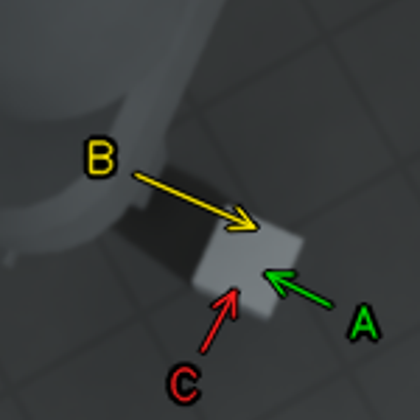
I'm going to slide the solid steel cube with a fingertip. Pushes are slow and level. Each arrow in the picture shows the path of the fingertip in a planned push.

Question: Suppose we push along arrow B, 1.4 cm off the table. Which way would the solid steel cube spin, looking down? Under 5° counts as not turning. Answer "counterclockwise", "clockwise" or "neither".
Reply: clockwise
